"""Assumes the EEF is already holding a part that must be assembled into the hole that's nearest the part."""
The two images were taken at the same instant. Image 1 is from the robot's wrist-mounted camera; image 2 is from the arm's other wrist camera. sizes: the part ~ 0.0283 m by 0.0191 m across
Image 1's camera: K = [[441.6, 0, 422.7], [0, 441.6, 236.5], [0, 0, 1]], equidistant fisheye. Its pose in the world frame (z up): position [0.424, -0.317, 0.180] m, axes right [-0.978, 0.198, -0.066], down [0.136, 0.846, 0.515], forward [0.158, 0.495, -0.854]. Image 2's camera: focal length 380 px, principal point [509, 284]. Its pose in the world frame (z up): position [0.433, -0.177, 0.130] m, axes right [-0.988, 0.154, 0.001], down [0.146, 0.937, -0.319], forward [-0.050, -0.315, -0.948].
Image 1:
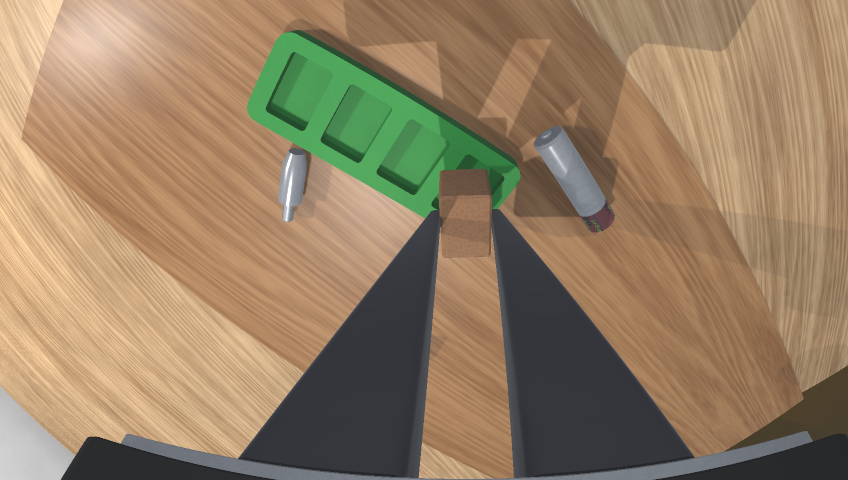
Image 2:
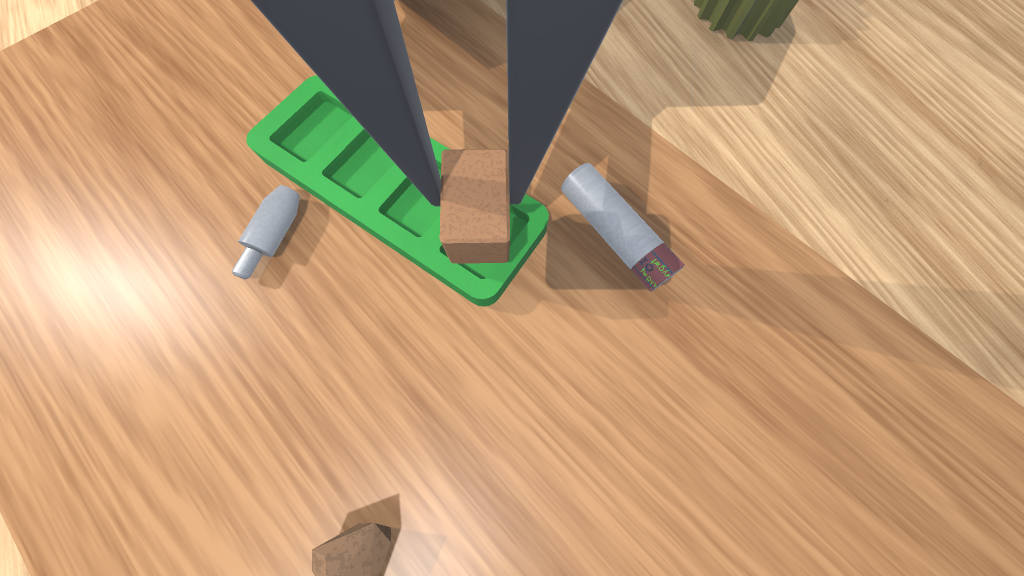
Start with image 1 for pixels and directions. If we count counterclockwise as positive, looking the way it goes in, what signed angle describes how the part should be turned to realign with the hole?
-36°

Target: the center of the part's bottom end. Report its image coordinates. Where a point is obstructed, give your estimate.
[464, 198]

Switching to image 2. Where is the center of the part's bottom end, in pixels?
[479, 222]

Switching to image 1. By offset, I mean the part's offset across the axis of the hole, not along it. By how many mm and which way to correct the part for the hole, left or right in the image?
1.5 mm right

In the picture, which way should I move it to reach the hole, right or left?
right

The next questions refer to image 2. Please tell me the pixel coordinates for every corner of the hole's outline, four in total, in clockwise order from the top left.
[486, 190], [531, 217], [484, 281], [437, 250]

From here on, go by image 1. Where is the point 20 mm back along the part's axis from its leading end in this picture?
[465, 226]

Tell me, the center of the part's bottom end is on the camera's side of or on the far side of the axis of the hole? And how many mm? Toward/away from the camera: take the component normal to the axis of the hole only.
Camera's side, 0.3 mm

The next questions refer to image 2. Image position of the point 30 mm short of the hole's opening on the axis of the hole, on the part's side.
[478, 184]

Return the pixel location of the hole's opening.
[485, 233]

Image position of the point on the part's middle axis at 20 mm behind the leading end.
[475, 195]

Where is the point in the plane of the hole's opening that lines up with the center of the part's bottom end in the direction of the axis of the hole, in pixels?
[481, 232]

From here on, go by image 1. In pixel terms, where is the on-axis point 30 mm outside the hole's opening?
[469, 226]

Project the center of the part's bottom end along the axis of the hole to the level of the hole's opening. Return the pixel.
[463, 191]

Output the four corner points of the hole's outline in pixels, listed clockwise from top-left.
[467, 152], [506, 177], [467, 227], [429, 205]

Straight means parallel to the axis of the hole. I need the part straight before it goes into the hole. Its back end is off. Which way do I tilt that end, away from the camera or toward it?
Toward the camera.

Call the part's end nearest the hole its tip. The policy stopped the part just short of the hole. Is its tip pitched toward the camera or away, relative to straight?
Its tip is pitched toward the camera.

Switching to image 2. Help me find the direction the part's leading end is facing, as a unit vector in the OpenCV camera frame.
[-0.02, 0.22, 0.97]

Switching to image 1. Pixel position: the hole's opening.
[467, 191]

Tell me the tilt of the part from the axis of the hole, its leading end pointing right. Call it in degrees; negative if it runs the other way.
-1
